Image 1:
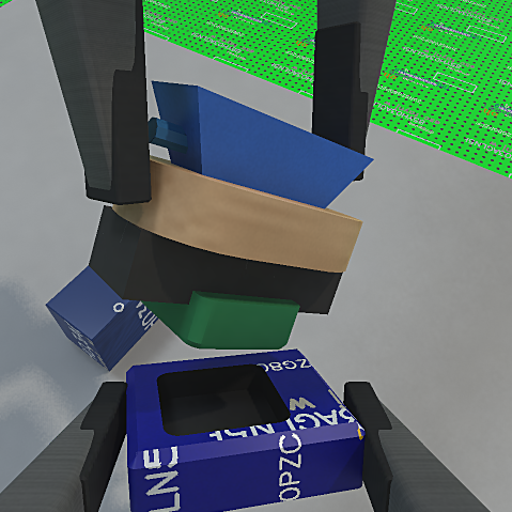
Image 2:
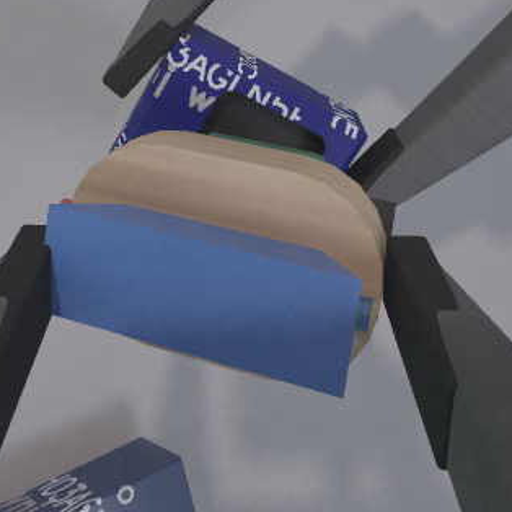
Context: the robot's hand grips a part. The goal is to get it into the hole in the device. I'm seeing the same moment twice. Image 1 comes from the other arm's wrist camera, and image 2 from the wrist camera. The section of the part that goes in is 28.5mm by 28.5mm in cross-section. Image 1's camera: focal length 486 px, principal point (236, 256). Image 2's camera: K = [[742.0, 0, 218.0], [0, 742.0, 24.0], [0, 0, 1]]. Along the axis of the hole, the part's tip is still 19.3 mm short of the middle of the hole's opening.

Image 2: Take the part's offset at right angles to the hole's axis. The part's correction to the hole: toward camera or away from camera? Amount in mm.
Toward camera, 1.2 mm.
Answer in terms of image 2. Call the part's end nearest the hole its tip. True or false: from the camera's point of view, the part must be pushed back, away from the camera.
False
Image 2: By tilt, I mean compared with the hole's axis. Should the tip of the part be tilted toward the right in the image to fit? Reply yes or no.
no
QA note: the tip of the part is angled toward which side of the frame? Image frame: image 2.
Right
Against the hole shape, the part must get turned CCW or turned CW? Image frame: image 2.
CW
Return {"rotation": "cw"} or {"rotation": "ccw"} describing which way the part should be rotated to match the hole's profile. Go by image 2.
{"rotation": "cw"}
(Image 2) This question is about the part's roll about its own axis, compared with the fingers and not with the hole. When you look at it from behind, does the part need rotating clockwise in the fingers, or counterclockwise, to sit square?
counterclockwise
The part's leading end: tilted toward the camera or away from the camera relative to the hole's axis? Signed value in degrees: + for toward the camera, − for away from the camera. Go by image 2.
-10
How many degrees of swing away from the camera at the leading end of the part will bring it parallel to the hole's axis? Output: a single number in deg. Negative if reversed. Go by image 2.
-10
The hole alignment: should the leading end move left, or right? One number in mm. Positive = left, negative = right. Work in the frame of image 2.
1.5
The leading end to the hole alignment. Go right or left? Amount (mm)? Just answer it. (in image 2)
left, 1.5 mm
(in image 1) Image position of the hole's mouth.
(219, 395)
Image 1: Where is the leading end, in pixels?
(210, 322)
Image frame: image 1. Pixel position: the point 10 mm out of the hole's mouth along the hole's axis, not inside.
(218, 358)
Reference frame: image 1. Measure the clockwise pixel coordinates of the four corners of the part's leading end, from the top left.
(136, 297), (223, 303), (286, 349), (191, 349)
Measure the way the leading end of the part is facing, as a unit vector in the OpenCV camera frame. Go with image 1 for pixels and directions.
[-0.29, 0.94, 0.18]
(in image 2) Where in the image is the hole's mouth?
(248, 162)
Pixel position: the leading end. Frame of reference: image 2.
(257, 204)
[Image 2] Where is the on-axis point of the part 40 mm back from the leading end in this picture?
(204, 275)
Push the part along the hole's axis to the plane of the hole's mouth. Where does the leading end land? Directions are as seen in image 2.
(255, 167)
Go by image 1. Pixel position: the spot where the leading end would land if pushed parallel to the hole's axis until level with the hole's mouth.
(211, 395)
